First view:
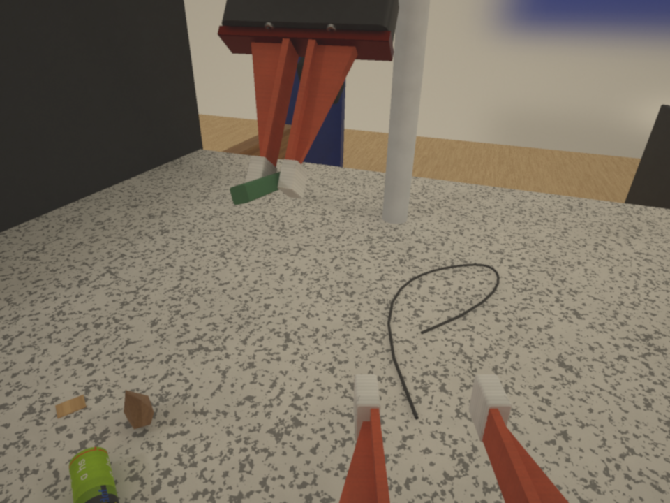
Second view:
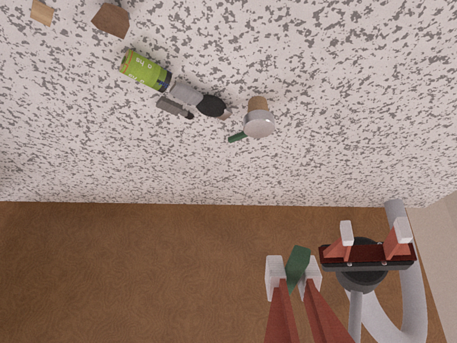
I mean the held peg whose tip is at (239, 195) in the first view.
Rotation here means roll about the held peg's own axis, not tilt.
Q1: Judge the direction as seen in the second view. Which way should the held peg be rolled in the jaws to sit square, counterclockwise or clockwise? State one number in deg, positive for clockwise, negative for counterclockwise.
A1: -17.4
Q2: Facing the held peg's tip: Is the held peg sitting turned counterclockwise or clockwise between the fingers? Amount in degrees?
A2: Counterclockwise, 17.4°
